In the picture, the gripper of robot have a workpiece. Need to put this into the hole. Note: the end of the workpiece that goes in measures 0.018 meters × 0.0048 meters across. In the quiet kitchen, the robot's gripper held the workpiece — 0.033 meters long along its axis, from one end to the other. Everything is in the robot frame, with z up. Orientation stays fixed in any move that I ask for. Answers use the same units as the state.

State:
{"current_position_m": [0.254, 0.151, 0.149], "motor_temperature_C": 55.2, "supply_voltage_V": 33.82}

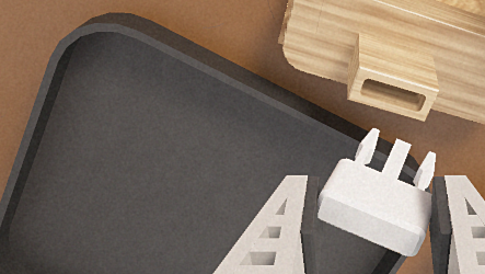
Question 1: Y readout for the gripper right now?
0.151 m
